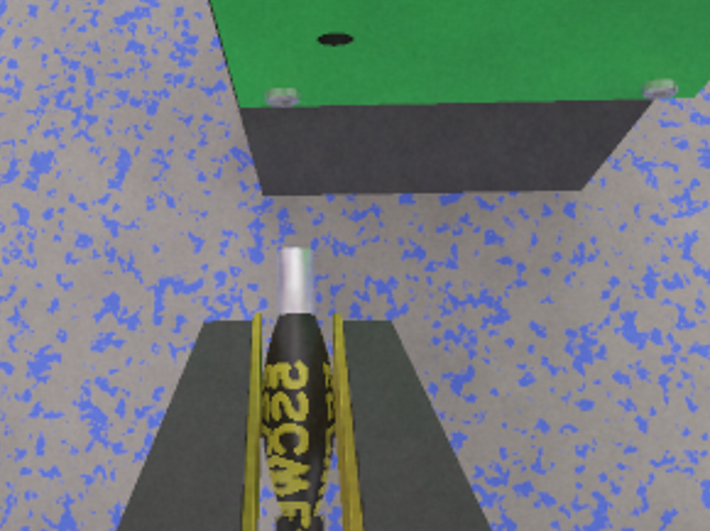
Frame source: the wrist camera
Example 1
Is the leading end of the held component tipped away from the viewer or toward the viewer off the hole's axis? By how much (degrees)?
1 deg toward
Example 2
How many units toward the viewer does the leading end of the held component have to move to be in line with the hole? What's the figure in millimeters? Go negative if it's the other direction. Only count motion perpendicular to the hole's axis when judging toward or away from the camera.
+4
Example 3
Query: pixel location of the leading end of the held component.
(295, 250)
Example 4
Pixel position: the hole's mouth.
(335, 39)
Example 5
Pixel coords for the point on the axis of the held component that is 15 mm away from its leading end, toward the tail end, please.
(298, 407)
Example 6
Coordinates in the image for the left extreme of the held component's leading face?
(277, 250)
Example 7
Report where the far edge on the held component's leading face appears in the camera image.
(296, 253)
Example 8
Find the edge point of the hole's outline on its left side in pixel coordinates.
(316, 39)
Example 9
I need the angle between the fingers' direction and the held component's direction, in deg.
56
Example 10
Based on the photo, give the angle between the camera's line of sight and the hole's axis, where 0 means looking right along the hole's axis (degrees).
70
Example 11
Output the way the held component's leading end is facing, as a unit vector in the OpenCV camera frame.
[-0.01, -0.93, 0.36]
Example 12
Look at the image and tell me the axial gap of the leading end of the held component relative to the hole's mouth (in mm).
21
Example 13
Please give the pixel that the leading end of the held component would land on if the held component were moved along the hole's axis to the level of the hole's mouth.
(293, 53)
